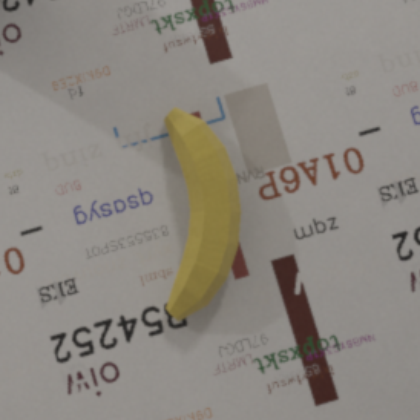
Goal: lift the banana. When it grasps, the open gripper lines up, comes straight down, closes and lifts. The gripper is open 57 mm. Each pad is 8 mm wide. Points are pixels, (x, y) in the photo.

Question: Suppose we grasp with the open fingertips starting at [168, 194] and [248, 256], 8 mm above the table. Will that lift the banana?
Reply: Yes.
